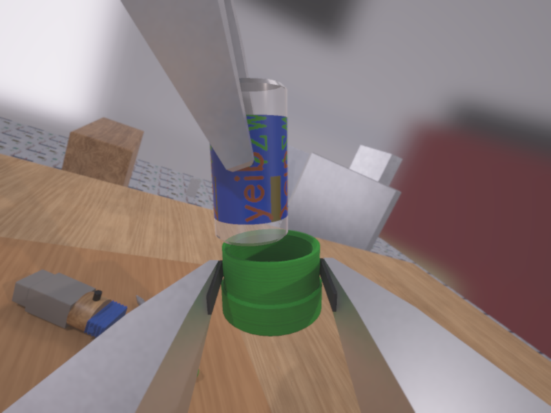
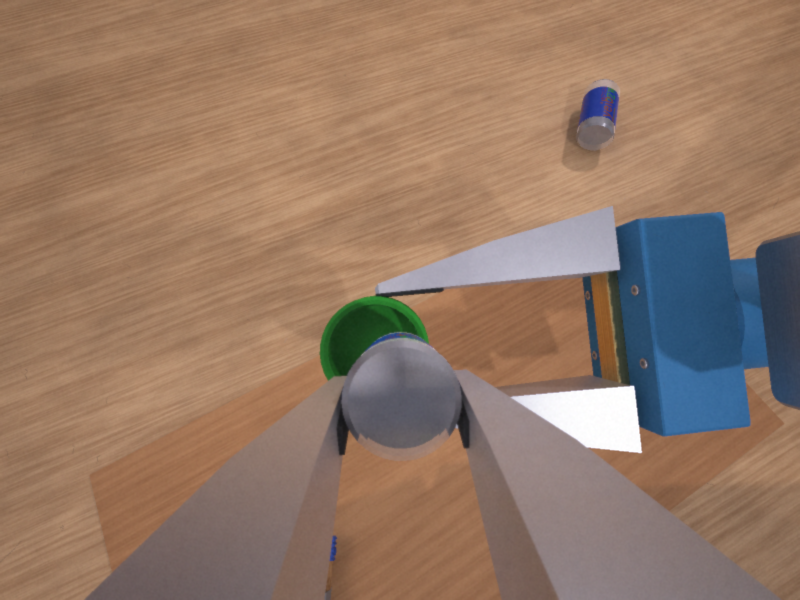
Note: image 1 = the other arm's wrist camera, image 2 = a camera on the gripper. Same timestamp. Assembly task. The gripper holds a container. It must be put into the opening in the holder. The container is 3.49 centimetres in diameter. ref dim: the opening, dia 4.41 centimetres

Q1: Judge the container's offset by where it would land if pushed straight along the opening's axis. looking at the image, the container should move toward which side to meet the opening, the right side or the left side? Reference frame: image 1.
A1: the right side
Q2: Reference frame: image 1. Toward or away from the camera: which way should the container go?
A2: Away from the camera
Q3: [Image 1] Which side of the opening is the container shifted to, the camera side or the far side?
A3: The camera side, 10.6 mm.
